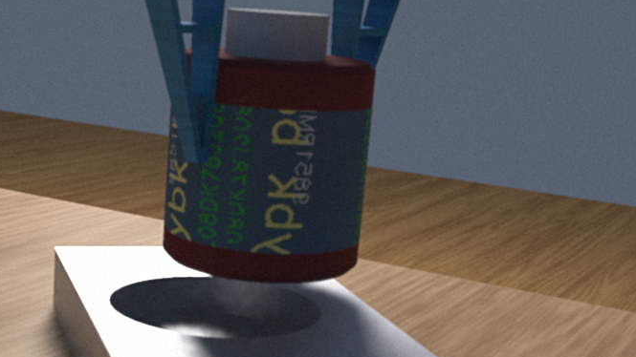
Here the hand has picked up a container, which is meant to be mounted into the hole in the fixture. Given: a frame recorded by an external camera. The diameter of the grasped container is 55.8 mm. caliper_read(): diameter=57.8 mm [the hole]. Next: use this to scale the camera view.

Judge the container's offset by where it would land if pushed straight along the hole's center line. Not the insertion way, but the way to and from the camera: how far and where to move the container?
21 mm closer to the camera

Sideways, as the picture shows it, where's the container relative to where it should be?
Too far right

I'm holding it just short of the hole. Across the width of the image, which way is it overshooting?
To the right.
